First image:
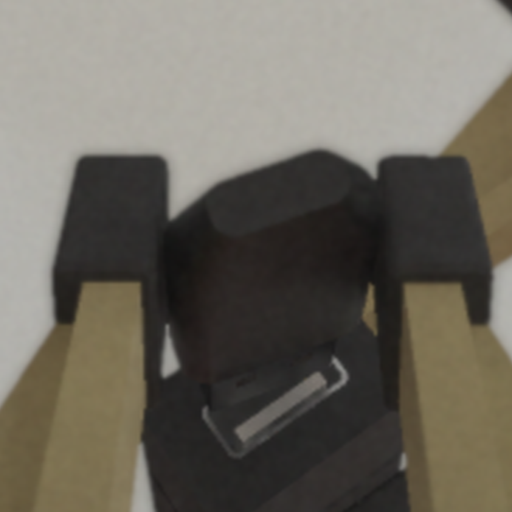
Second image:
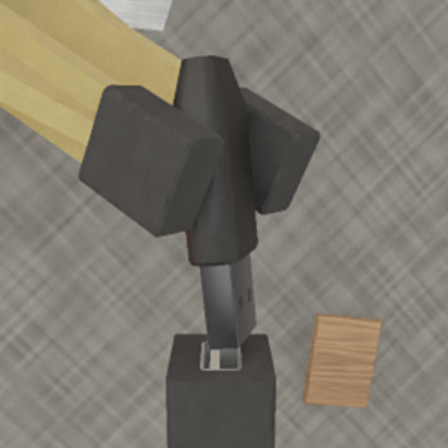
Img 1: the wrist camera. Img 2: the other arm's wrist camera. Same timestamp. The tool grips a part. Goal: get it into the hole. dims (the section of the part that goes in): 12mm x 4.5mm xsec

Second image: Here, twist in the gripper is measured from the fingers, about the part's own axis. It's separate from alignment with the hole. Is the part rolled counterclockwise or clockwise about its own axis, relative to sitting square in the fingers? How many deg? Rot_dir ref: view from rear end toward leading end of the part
Counterclockwise, 21°
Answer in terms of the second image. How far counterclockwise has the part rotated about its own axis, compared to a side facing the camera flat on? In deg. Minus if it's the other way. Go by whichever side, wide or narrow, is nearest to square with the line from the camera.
-15
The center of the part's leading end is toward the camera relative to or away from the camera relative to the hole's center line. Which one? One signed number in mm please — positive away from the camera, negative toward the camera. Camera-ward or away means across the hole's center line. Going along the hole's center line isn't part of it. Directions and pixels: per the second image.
0.1
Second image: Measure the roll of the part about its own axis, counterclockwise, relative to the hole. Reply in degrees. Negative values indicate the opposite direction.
-15
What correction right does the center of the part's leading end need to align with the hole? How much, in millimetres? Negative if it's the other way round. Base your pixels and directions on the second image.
-1.8
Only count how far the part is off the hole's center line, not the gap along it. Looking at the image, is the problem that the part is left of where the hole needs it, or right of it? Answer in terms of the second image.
It's right of it.
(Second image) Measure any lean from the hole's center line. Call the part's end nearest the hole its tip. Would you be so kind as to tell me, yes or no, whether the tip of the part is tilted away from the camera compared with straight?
No
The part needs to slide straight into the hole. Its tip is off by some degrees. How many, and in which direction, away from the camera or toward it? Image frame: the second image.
2 degrees, toward the camera.
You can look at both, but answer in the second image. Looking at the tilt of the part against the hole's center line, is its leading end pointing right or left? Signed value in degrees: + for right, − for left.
6
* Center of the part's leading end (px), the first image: x=263, y=367
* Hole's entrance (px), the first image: x=275, y=394
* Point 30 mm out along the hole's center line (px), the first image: x=276, y=236
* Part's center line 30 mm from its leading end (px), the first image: x=274, y=238
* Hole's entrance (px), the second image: x=221, y=355
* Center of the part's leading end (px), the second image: x=233, y=337
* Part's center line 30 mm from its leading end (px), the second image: x=212, y=124
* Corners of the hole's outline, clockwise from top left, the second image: x=205, y=342, x=236, y=342, x=238, y=369, x=203, y=369
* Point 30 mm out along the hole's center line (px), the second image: x=221, y=144
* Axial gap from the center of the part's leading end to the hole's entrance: 2.7 mm
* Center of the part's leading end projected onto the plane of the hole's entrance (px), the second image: x=233, y=355
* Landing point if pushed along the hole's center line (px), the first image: x=263, y=379
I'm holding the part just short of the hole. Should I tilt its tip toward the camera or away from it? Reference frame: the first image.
Toward the camera.
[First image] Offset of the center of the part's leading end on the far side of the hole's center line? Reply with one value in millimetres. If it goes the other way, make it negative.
1.5
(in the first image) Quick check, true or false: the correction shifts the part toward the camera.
True
